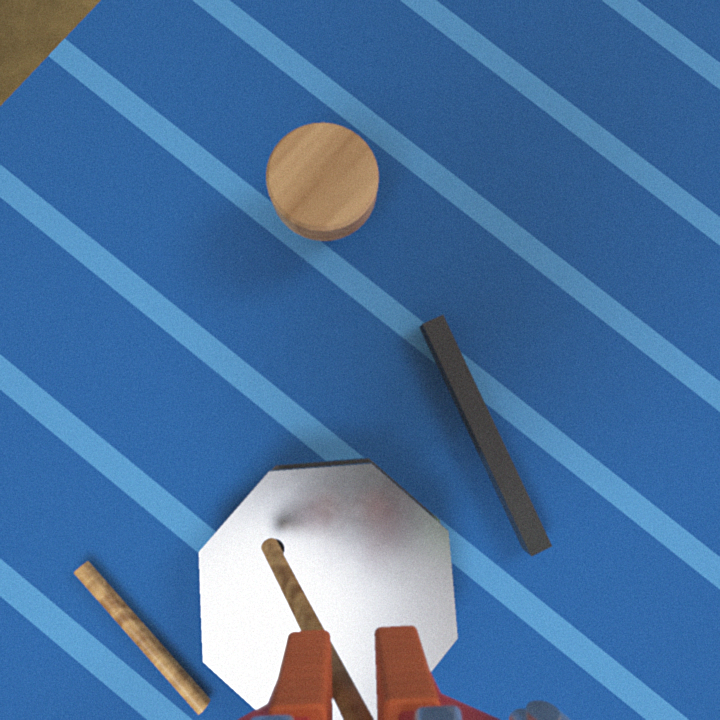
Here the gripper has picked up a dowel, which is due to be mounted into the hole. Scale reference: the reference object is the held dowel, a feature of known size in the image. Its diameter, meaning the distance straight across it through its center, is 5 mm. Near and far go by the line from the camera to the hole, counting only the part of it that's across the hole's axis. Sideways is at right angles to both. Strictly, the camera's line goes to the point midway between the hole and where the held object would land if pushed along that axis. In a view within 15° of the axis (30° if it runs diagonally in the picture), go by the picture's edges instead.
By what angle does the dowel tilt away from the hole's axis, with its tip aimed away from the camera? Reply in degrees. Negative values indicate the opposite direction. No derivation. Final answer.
-7.2
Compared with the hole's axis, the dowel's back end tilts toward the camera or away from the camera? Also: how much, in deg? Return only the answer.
7.2 deg away
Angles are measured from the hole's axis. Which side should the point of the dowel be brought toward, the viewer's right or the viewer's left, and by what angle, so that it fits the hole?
The viewer's right, 33.8°
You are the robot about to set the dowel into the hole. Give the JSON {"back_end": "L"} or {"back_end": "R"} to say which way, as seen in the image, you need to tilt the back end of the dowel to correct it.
{"back_end": "L"}
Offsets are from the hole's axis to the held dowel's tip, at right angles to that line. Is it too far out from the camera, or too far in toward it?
Too far in toward the camera, 2.9 mm.
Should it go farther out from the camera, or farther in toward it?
Farther out from the camera, 2.9 mm.
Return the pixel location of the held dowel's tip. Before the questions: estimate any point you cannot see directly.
(268, 545)
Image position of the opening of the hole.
(274, 549)
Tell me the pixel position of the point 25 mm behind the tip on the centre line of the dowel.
(300, 606)
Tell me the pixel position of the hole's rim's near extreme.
(278, 540)
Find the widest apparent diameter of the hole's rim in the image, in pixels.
19
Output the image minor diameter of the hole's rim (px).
18
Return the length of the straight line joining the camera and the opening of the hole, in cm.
15.5 cm
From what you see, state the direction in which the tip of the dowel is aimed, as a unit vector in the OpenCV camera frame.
[-0.48, -0.27, 0.84]
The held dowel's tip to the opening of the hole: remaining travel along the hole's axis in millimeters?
7.5 mm
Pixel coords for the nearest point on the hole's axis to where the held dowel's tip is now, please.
(270, 557)
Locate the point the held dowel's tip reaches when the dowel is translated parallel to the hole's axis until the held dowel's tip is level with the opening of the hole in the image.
(272, 537)
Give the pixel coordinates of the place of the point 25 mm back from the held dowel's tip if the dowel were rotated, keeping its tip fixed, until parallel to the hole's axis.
(251, 578)
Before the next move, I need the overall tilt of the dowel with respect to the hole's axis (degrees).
34.5
